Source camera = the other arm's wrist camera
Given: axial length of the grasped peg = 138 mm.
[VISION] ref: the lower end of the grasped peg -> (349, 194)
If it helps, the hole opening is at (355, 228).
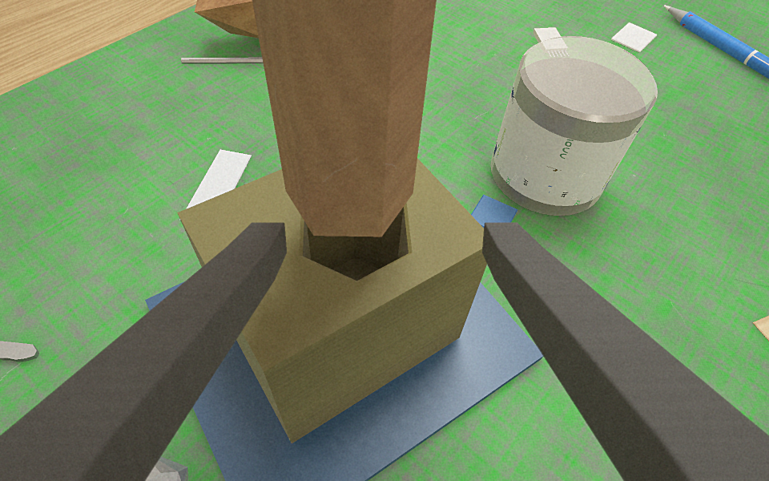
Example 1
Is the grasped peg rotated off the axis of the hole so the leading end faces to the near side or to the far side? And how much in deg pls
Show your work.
Leading end at (349, 194)
50 mm back along its center line: (345, 41)
If it were straight, that would be at (347, 42)
The difference has a component of 1.4 px to the far side
At about 2.7 px/mm, that's 1.4 / 2.7 = 0.5 mm
Its rear end leans asin(0.5 / 50) = 1° that way, so its leading end points to the near side
So: 1° to the near side
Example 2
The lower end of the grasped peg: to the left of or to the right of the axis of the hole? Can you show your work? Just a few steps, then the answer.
Leading end at (349, 194), hole at (355, 228)
Gap along the axis ≈ 17.8 mm
Pushed straight in, it lands at (350, 231)
Its miss has a component of 4.9 px left
Scale that way ≈ 3.09 px/mm
Offset = 4.9 / 3.09 = 1.6 mm
So: Left
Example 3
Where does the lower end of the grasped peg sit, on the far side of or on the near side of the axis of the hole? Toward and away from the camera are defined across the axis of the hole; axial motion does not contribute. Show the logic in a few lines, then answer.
Leading end at (349, 194), hole at (355, 228)
Gap along the axis ≈ 17.8 mm
Pushed straight in, it lands at (350, 231)
Its miss has a component of 2.8 px to the near side
Scale that way ≈ 2.47 px/mm
Offset = 2.8 / 2.47 = 1.1 mm
So: Near side
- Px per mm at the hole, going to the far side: 2.5
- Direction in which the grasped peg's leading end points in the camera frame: [-0.04, 0.59, 0.80]
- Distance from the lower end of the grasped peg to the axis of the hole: 1.9 mm
